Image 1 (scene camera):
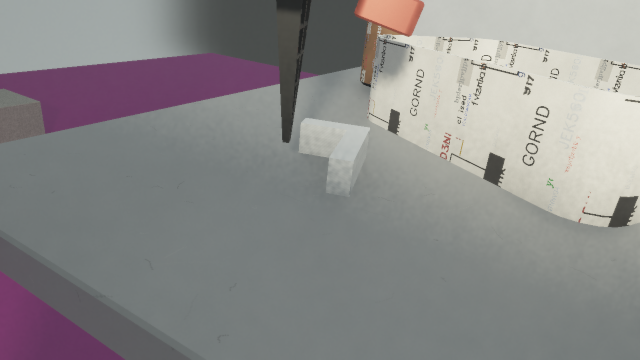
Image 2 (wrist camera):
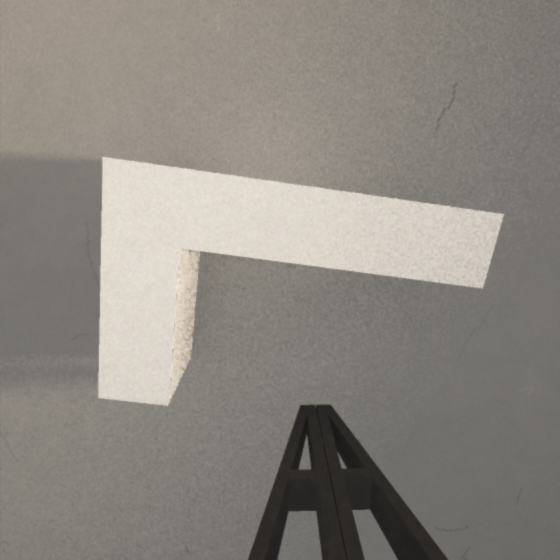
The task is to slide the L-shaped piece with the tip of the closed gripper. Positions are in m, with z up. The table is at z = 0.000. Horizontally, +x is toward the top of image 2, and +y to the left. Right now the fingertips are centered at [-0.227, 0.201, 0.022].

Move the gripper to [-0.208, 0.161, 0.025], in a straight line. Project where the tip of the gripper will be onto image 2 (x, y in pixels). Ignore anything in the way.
[482, 351]

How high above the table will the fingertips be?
0.025 m

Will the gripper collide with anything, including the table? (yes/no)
no

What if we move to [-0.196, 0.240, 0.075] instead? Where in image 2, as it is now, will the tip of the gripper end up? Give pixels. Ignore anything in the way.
[2, 462]
